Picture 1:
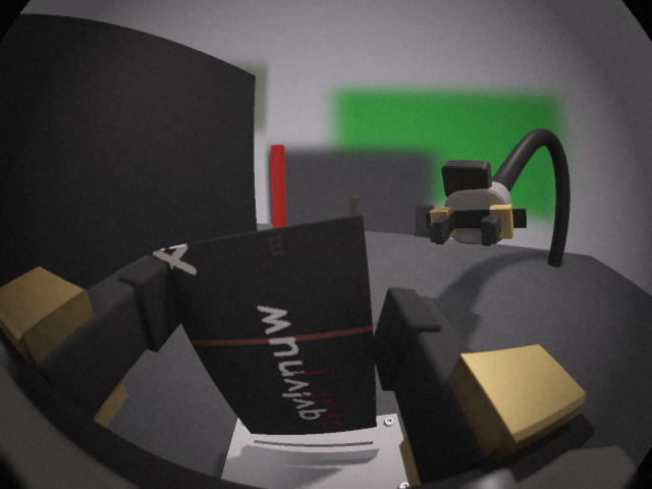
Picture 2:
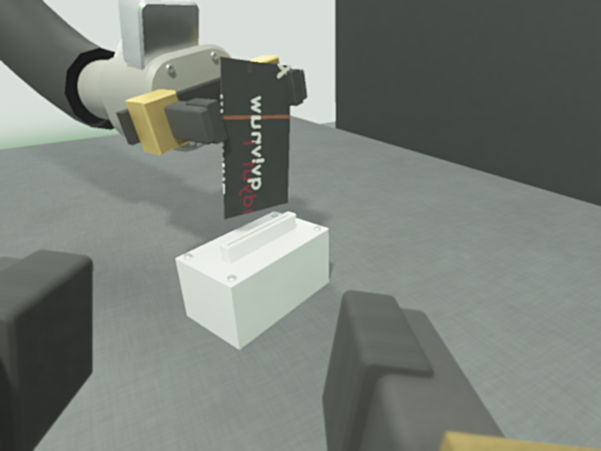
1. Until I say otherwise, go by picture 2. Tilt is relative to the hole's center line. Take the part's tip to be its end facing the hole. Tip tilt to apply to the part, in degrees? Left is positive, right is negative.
-5°
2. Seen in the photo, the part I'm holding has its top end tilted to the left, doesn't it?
No
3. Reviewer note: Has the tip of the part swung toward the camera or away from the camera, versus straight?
The tip has swung 7° toward the camera.
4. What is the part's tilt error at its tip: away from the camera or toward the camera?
The tip is off by 7° toward the camera.
